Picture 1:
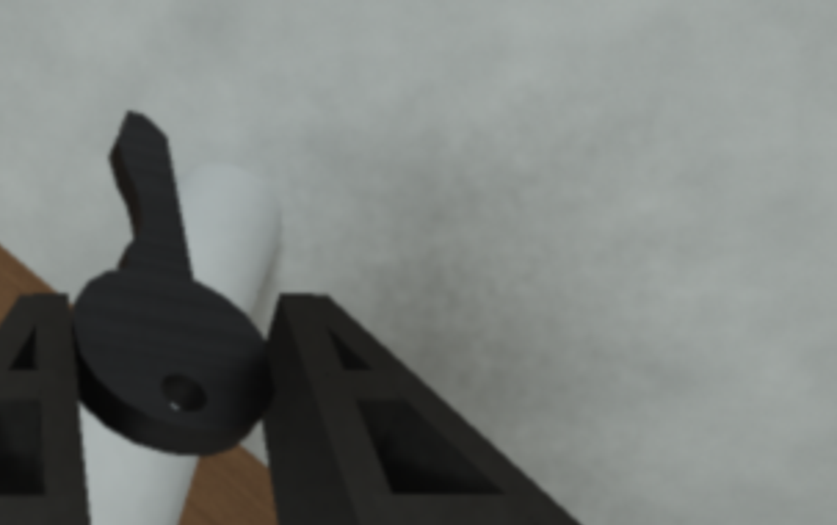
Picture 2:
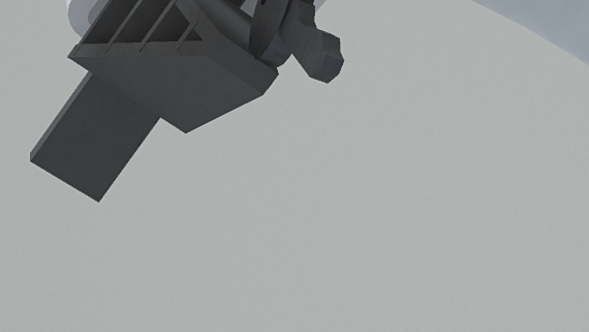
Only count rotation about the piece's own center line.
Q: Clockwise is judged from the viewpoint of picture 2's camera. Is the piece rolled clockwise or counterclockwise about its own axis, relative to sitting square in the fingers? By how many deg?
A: 15° counterclockwise

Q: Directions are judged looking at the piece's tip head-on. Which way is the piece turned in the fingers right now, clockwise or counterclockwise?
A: Counterclockwise

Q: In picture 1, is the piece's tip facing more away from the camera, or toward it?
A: Away

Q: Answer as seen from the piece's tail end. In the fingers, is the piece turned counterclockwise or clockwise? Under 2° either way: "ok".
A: Clockwise
